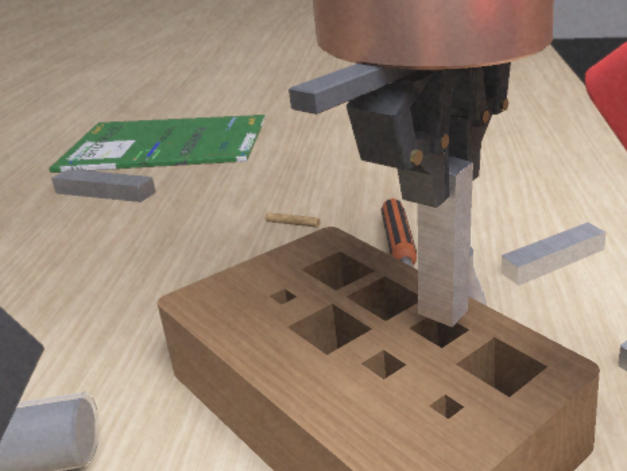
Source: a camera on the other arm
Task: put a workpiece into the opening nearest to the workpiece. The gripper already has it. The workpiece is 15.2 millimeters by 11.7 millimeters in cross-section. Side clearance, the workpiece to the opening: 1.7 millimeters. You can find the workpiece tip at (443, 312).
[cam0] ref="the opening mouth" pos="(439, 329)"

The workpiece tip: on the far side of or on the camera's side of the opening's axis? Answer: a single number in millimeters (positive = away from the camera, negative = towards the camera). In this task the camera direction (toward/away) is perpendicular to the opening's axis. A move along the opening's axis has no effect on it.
-2
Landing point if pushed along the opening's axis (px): (443, 331)
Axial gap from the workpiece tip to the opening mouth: 9 mm
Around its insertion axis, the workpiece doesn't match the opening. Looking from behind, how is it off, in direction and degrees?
Counter-clockwise by 14°
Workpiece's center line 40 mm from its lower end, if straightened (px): (439, 220)
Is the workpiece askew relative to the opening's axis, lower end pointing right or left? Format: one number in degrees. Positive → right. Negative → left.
-2
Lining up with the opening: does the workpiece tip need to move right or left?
Left
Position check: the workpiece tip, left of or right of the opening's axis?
Right
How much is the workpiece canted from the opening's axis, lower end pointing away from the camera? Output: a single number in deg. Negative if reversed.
4
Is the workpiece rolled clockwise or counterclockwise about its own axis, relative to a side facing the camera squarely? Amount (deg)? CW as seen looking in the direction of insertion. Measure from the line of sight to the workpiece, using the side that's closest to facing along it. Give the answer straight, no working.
Clockwise, 31°
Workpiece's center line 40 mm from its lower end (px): (444, 223)
